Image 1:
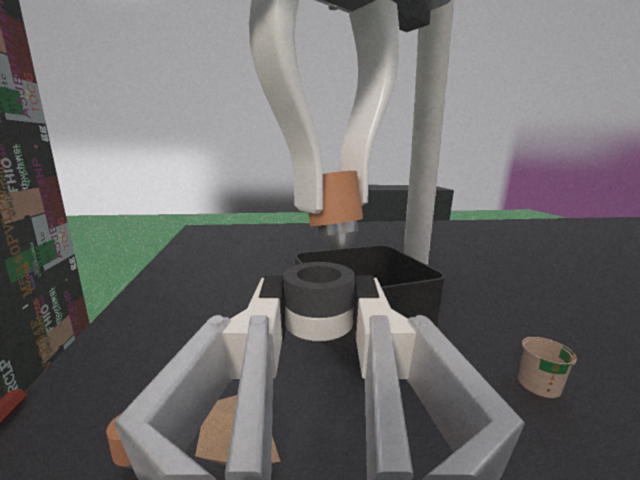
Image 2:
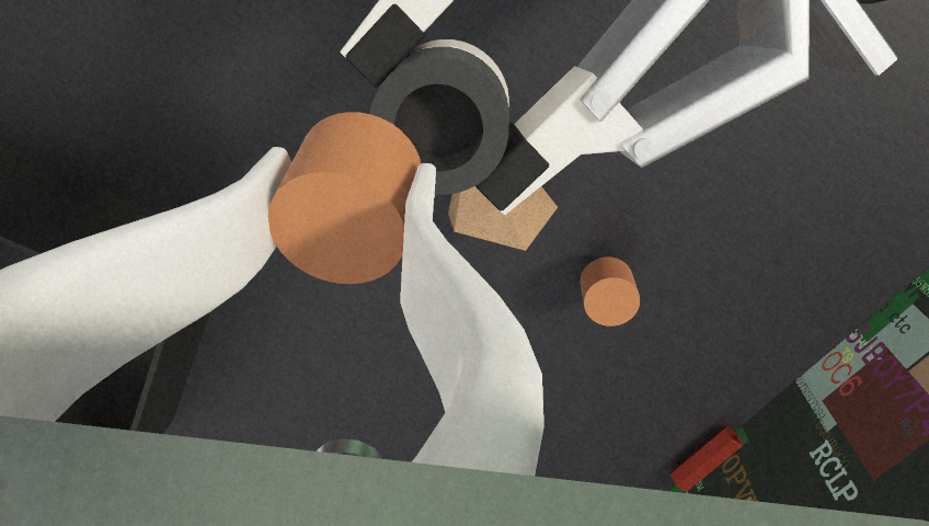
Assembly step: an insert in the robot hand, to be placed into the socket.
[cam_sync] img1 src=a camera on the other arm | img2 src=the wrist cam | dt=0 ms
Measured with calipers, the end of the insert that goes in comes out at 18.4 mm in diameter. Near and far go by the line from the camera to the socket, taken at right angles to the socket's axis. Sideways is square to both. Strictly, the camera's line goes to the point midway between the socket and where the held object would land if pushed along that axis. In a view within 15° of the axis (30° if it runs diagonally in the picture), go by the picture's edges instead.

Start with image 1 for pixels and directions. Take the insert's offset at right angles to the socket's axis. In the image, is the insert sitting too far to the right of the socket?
Yes
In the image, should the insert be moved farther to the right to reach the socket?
No
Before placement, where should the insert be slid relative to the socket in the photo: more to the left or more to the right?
It should be slid more to the left.
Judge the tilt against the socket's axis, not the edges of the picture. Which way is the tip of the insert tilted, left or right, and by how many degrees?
Right, 8 degrees
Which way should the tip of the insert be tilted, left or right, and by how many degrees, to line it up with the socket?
Left, 8 degrees
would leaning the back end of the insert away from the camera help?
no
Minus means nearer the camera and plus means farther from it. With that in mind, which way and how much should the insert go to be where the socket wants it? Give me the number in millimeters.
-9.3 mm
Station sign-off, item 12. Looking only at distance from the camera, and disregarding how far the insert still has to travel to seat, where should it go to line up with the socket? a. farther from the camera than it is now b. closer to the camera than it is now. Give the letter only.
b
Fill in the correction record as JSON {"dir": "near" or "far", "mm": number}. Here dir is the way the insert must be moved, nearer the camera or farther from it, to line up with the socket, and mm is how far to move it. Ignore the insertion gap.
{"dir": "near", "mm": 9.3}
